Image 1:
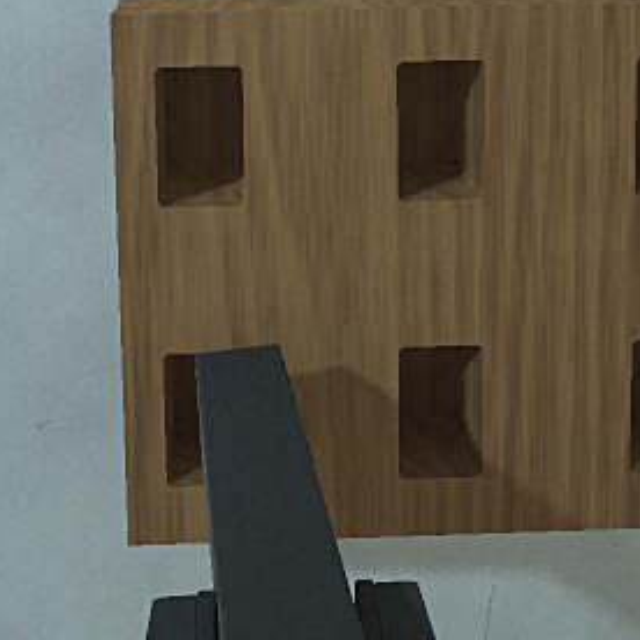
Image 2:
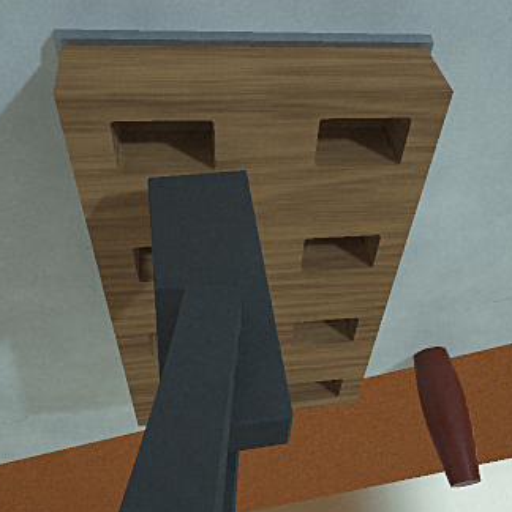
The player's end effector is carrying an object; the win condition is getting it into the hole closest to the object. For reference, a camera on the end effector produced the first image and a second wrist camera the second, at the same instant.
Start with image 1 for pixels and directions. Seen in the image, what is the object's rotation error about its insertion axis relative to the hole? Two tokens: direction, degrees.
anticlockwise 2
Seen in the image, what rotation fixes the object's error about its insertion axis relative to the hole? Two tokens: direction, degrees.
clockwise 2
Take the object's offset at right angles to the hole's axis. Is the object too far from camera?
No
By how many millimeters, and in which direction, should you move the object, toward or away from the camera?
7.4 mm away from the camera
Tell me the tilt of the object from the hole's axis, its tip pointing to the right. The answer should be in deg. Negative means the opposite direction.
-6
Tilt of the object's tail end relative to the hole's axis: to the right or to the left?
right
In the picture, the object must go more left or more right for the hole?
More left
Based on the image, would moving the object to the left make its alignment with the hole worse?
No
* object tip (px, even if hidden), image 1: [241, 415]
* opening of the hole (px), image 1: [207, 419]
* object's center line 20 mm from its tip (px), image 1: [258, 508]
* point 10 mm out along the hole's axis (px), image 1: [205, 461]
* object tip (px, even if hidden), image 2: [199, 192]
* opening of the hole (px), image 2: [165, 147]
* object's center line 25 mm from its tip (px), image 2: [210, 277]
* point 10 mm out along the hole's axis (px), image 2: [166, 173]
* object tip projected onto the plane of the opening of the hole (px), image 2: [197, 166]
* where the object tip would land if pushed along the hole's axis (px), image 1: [241, 377]
